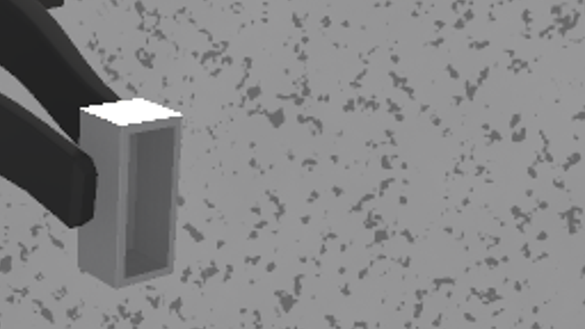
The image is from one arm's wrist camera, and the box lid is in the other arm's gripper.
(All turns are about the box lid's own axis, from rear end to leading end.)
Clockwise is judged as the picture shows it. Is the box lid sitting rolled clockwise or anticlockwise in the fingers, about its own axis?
clockwise
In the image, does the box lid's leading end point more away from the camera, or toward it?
toward
